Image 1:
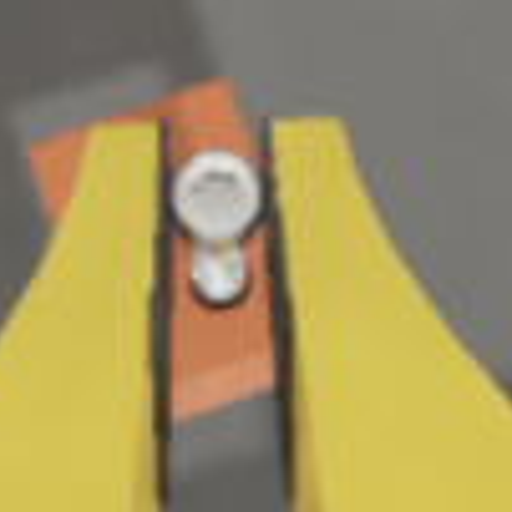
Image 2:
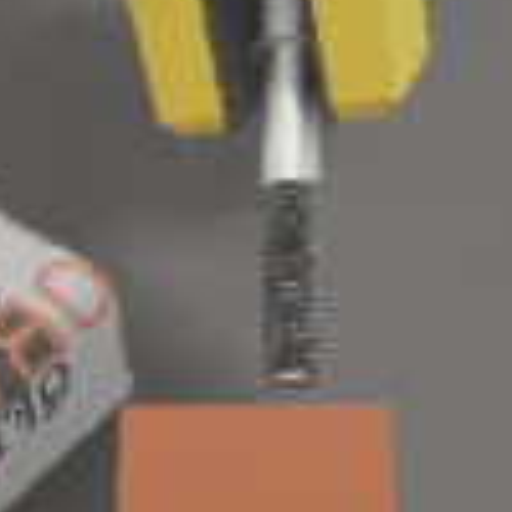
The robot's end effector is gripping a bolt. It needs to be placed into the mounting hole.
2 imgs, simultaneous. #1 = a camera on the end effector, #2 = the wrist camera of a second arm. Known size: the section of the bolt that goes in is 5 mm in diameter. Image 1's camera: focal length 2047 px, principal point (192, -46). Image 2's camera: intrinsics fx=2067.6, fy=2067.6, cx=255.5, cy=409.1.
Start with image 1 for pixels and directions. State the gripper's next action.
It's lined up and straight, so push it straight in.
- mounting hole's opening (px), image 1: (219, 279)
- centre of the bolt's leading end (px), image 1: (219, 273)
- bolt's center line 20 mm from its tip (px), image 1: (218, 229)
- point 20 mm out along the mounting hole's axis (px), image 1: (218, 237)
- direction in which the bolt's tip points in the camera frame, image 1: [0.02, 0.33, 0.94]
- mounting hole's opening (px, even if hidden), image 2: (291, 422)
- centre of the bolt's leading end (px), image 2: (291, 385)
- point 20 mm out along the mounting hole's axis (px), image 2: (291, 185)
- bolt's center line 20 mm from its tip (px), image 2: (290, 149)
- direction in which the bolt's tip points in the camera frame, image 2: [0.00, 0.99, -0.17]
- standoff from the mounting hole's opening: 3.1 mm
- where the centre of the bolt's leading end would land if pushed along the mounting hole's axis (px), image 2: (291, 422)
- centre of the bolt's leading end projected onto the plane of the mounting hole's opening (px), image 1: (219, 279)
